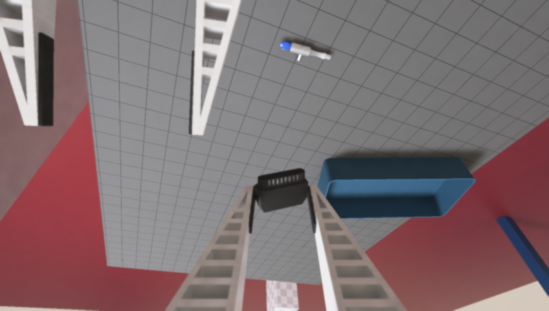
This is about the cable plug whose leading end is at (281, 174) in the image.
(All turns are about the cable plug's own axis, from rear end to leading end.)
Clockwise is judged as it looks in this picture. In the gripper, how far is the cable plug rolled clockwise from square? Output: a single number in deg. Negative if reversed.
-18.4
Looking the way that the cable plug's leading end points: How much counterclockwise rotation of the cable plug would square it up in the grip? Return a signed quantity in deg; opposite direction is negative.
18.4
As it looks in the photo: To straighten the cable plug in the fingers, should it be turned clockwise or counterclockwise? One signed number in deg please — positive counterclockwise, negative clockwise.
-18.4
